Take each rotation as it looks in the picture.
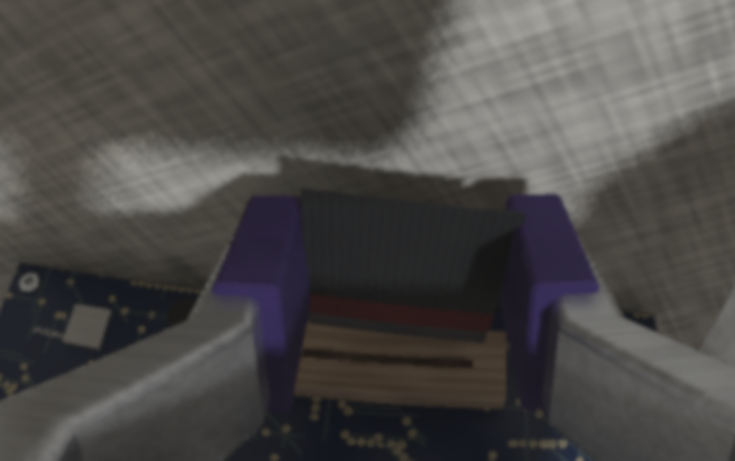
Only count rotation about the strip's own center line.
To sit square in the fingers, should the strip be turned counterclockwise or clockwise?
Counterclockwise
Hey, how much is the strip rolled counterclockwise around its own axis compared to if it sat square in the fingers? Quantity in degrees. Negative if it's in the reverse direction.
-5.4
